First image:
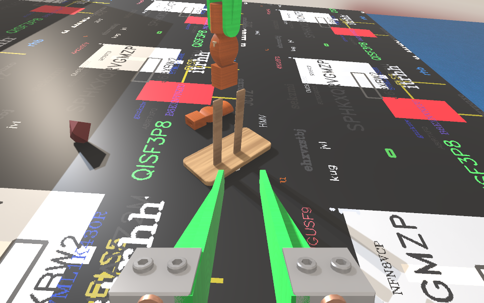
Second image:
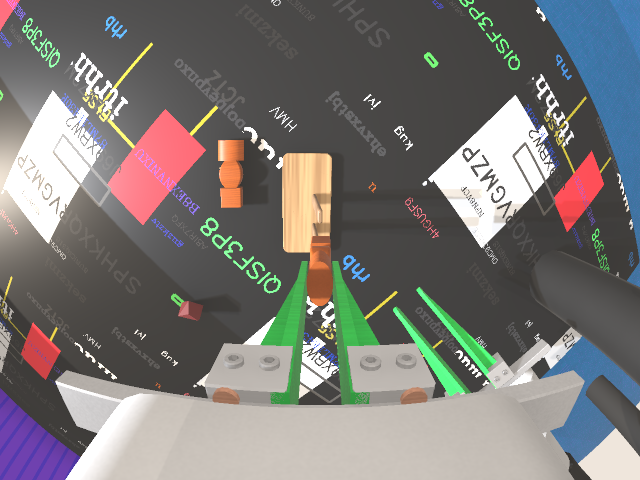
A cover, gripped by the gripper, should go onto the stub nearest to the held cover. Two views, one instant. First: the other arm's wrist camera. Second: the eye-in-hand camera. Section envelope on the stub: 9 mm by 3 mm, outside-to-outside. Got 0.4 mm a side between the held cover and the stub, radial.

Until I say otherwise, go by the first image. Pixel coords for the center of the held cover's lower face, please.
[224, 85]
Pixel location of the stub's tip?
[217, 99]
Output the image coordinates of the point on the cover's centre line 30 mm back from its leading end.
[224, 43]
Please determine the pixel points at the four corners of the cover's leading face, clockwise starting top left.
[211, 85], [227, 80], [237, 84], [221, 90]
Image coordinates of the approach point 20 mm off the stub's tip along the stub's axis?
[218, 75]
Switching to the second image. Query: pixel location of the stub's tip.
[319, 254]
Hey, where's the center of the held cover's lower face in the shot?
[320, 249]
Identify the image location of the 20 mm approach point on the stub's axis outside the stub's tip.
[322, 265]
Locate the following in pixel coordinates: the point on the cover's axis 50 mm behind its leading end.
[319, 280]
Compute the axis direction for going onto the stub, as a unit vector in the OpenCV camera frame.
[-0.08, -0.29, 0.95]
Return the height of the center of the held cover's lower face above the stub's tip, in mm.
10 mm
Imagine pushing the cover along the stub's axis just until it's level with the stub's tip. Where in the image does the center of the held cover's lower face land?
[319, 244]
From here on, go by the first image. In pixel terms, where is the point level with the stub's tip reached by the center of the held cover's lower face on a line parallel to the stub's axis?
[224, 96]
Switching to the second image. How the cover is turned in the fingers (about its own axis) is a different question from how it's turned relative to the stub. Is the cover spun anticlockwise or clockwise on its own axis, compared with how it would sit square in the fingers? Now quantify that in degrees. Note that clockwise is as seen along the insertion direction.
0 degrees
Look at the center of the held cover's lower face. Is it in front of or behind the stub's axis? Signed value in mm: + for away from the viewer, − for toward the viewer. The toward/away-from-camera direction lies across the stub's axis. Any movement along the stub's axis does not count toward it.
-7
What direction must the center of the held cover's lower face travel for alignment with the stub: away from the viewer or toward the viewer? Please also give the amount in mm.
away, 7 mm
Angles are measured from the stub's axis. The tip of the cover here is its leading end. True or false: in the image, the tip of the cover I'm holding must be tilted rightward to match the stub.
False
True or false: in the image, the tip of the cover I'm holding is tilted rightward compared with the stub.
True
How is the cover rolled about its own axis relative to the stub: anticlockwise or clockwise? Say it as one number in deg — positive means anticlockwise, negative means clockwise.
1
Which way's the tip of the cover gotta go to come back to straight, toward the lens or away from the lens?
Toward
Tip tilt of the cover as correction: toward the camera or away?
As correction, the tip should be tilted 3° toward the camera.
